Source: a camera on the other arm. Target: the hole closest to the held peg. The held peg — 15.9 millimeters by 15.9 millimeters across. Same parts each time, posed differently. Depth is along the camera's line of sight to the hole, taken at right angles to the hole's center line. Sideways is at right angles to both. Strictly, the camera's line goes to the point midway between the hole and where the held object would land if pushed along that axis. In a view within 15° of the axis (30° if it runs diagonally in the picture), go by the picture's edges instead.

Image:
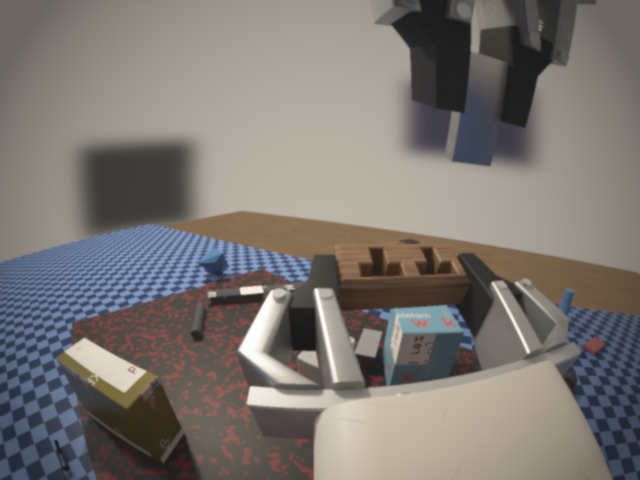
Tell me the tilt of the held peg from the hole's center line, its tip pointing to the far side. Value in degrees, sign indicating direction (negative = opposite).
0

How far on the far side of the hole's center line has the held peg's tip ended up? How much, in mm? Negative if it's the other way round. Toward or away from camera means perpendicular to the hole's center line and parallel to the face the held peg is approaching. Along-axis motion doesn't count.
0

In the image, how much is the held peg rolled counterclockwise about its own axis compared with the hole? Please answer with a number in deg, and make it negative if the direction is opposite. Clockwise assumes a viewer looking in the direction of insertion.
0

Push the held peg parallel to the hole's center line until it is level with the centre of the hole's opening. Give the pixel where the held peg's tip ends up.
(433, 259)

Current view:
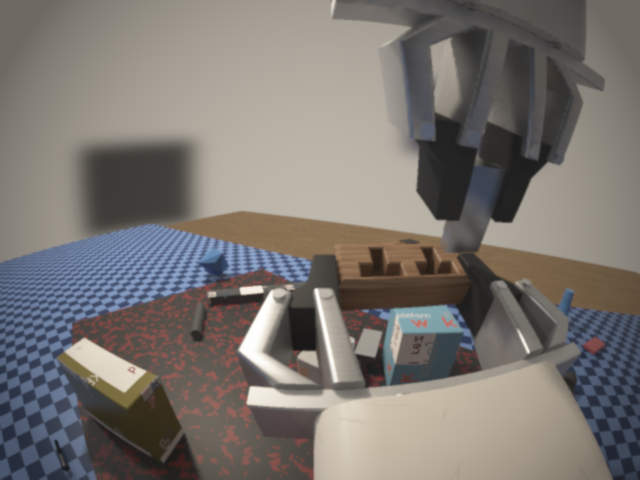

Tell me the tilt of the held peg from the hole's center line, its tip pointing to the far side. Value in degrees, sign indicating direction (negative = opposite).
0

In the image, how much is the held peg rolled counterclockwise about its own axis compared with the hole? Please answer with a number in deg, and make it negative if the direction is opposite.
0

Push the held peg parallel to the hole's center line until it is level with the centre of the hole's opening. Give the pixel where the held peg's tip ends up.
(446, 261)
